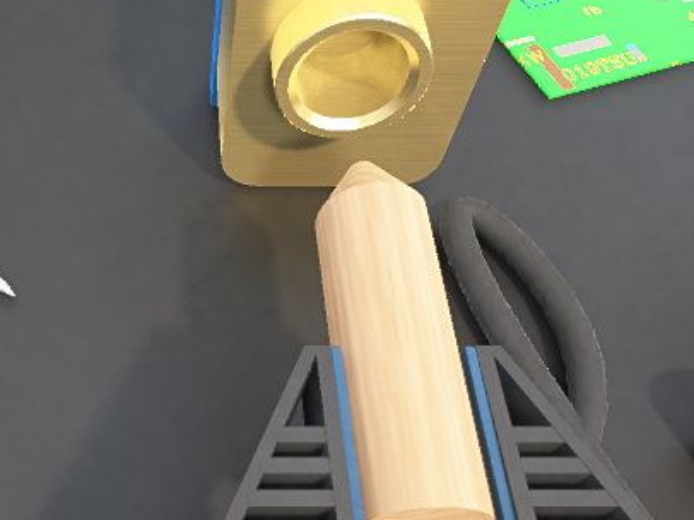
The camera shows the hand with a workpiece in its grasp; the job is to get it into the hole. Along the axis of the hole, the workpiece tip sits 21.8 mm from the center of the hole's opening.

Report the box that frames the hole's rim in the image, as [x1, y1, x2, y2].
[296, 36, 410, 124]
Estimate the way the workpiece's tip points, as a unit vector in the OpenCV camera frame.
[0.00, -0.86, 0.51]
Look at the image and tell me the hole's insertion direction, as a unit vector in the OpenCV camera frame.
[0.00, -0.86, 0.51]
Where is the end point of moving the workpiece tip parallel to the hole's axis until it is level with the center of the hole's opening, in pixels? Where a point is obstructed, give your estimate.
(346, 82)
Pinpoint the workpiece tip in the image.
(361, 170)
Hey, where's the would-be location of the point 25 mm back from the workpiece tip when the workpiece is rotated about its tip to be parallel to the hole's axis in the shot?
(381, 289)
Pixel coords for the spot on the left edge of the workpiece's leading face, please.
(348, 173)
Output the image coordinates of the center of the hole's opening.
(353, 82)
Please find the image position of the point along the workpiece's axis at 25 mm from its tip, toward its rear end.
(382, 289)
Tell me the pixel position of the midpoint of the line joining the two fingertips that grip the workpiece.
(391, 368)
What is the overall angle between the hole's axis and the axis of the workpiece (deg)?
0
